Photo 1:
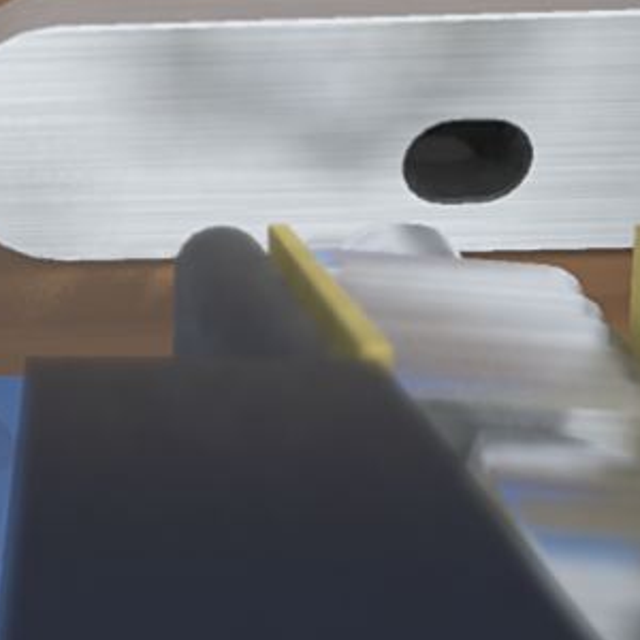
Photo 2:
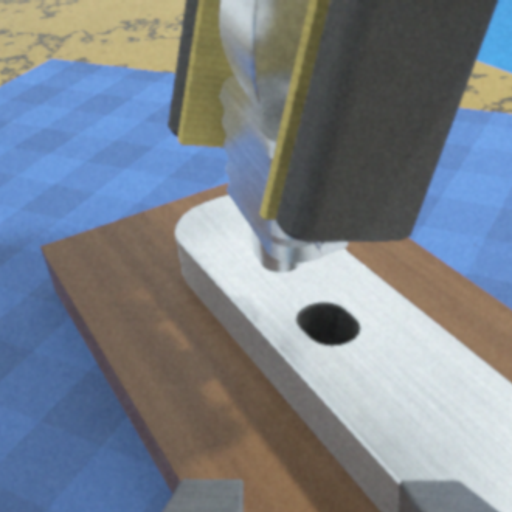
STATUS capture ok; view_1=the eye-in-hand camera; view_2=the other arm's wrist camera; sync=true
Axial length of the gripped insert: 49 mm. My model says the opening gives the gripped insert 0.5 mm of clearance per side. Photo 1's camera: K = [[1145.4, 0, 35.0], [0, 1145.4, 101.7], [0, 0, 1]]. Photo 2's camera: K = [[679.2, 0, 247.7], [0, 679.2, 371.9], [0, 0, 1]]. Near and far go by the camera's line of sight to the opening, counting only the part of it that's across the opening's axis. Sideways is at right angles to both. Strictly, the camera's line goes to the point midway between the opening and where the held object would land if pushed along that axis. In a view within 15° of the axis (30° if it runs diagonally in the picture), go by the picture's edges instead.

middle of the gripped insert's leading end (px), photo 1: [394, 257]
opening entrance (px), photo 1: [467, 162]
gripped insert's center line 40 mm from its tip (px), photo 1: [583, 586]
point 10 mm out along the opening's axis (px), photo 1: [500, 212]
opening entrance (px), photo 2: [327, 323]
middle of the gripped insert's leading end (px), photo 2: [278, 255]
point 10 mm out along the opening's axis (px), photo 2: [327, 279]
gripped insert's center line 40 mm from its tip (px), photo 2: [273, 21]
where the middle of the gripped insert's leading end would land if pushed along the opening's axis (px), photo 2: [281, 303]
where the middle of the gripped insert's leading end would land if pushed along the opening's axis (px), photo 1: [366, 198]
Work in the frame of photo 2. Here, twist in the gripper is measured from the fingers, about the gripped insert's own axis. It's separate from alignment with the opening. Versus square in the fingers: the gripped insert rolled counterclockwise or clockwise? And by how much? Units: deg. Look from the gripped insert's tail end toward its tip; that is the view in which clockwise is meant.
clockwise, 7°
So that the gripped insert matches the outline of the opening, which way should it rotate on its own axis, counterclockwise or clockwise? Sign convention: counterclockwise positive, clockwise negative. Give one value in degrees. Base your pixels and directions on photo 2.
8
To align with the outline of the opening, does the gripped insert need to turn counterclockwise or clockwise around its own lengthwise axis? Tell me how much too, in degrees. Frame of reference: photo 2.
counterclockwise, 8°
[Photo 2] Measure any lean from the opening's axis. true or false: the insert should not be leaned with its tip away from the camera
true
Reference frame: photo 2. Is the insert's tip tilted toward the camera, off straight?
No.
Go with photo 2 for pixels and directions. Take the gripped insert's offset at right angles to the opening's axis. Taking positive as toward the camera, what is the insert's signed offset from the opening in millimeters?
-6.6 mm
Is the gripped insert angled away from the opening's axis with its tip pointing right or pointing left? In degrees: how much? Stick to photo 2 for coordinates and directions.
left, 2°
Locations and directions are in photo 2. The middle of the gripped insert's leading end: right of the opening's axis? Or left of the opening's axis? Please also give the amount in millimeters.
left, 8.7 mm
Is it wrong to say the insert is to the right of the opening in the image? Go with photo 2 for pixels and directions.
Yes
